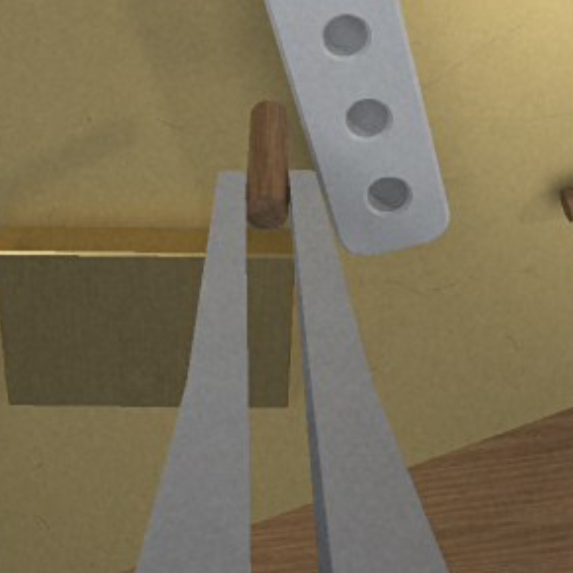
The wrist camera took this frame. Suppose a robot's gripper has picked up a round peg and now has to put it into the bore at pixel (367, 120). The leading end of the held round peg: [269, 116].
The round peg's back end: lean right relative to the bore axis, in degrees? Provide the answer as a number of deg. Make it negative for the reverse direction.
-3
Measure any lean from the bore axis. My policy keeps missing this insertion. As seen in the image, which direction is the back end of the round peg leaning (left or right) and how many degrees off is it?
Left, 3 degrees
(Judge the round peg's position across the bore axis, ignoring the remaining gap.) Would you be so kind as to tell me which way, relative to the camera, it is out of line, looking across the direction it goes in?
Toward the camera
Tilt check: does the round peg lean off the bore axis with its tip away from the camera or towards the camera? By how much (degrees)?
Towards, 3 degrees
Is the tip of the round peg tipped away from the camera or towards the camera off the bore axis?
Towards
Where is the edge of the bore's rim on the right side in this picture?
[389, 117]
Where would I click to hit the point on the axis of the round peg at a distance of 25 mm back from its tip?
[267, 193]
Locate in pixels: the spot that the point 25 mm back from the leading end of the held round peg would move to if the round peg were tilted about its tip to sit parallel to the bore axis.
[273, 187]
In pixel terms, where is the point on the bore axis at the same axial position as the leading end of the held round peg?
[369, 126]
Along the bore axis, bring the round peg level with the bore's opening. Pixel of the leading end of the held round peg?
[268, 110]
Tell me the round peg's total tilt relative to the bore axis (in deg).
4 degrees
